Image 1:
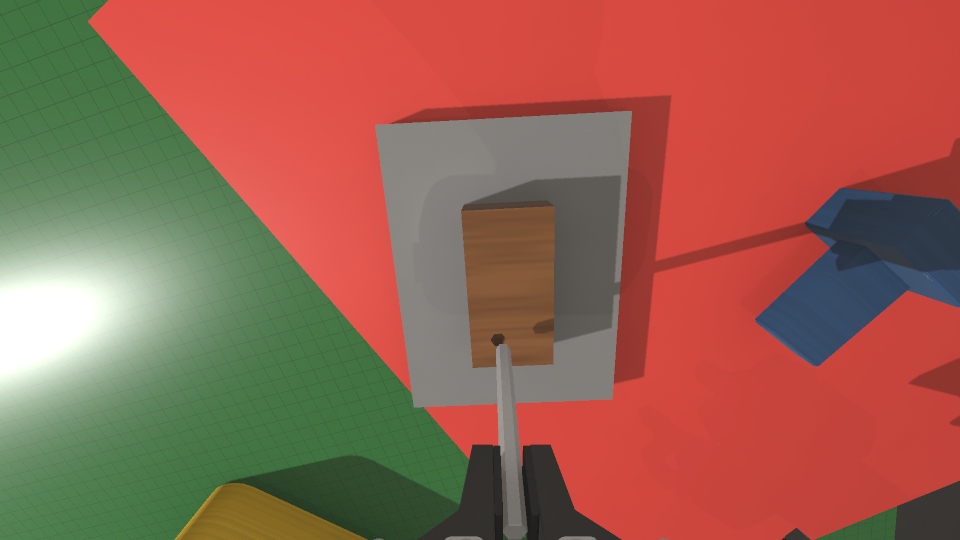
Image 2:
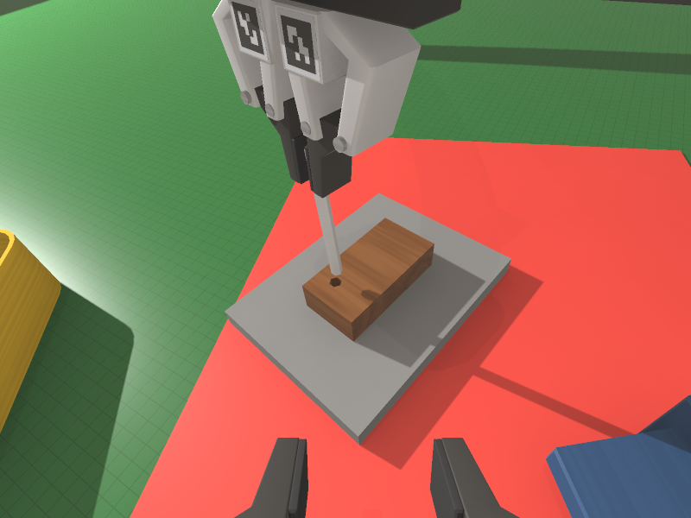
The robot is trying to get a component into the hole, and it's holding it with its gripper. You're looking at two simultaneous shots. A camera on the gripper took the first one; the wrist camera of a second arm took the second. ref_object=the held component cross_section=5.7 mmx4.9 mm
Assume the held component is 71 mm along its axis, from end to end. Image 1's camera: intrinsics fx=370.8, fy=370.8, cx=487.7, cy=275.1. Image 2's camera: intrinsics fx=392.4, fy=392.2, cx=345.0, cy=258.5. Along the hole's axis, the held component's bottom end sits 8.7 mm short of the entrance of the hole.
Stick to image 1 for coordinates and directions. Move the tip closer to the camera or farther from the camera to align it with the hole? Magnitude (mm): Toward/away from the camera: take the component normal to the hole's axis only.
1 mm farther

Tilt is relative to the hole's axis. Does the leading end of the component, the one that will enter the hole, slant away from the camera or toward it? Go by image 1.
toward

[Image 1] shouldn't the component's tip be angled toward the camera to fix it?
no

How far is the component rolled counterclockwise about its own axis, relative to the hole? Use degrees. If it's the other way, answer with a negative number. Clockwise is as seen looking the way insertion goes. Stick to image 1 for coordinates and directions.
-3

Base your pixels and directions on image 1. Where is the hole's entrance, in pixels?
(498, 339)

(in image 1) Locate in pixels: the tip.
(503, 349)

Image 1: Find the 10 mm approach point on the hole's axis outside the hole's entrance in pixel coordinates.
(499, 352)

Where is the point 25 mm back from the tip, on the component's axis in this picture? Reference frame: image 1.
(505, 391)

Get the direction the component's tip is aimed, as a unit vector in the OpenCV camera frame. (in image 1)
[0.00, -0.36, 0.93]

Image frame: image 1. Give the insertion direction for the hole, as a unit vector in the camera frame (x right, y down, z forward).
[0.00, -0.32, 0.95]

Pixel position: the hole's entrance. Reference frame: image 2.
(335, 282)

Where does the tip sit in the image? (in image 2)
(337, 271)

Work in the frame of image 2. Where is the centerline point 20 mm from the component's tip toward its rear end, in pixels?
(331, 244)

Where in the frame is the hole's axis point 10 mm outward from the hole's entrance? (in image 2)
(333, 269)

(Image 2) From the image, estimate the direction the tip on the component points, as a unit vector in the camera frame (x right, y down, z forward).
[0.11, 0.65, 0.75]

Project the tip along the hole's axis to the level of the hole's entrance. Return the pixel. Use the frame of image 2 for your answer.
(338, 282)

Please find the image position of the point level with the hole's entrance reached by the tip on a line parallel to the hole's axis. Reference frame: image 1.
(502, 338)

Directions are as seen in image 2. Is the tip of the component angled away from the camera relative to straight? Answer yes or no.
yes

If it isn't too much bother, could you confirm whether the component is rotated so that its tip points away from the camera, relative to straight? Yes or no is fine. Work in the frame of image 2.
Yes

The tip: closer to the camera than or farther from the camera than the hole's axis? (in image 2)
closer

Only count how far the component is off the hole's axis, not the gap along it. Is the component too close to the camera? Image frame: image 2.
Yes.
